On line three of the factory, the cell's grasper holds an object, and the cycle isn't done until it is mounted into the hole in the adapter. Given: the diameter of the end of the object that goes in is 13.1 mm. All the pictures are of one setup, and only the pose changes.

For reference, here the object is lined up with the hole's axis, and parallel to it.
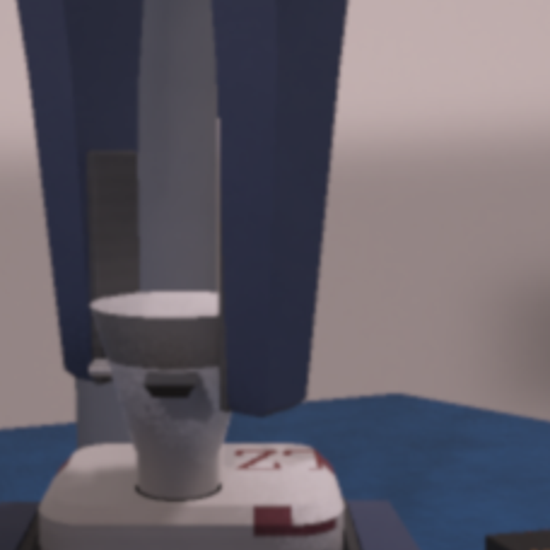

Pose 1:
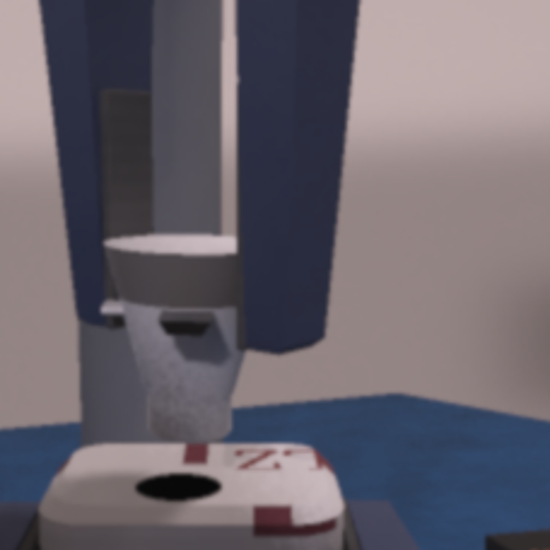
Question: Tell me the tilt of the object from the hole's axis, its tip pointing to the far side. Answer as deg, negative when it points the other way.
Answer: 1
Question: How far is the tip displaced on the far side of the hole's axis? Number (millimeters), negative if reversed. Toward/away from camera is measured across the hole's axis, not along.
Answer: -0.3
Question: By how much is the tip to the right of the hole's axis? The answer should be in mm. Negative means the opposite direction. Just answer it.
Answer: 1.7
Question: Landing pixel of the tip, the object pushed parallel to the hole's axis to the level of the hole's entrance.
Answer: (189, 486)
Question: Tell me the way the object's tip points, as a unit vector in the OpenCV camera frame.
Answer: [-0.02, 0.97, 0.23]
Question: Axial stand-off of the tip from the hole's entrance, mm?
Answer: 9.2 mm

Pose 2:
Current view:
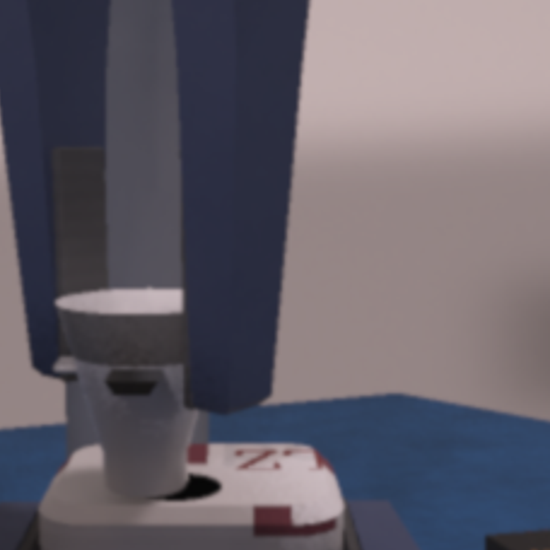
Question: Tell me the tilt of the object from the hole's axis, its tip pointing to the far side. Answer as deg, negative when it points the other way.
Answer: 0
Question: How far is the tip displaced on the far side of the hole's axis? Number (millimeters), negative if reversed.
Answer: -0.4
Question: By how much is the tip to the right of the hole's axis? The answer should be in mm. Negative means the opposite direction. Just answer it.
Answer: -5.1
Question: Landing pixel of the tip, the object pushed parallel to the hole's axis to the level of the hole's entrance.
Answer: (145, 488)
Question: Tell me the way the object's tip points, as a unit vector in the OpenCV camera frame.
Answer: [0.00, 0.98, 0.21]
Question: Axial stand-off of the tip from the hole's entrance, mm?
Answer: 0.7 mm
